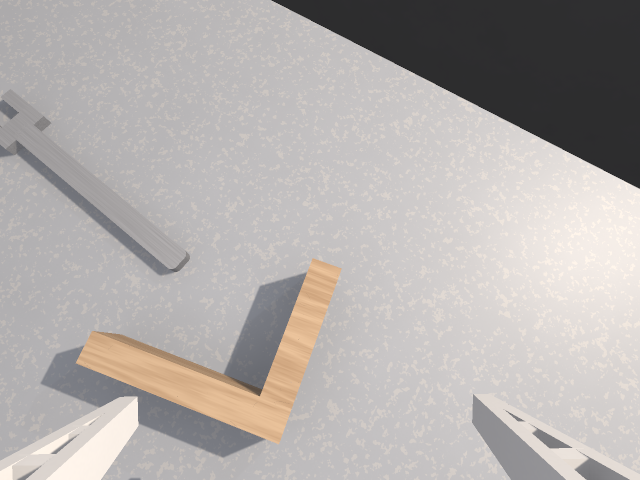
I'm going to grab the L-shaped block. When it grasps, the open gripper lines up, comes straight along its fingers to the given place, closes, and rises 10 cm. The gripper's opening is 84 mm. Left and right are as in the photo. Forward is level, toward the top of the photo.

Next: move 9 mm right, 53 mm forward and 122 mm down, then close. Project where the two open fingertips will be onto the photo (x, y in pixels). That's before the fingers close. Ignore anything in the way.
(250, 284) and (396, 284)

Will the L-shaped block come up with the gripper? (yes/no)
yes

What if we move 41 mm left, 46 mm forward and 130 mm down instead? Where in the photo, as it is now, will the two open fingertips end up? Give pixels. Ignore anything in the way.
(165, 297) and (309, 297)

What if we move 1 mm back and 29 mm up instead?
(72, 440) and (534, 435)

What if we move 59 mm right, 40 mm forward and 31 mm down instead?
(355, 278) and (589, 278)

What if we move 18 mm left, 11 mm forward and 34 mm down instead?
(128, 363) and (378, 362)

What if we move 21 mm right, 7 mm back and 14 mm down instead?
(231, 431) and (529, 428)

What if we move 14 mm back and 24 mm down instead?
(164, 453) and (446, 450)
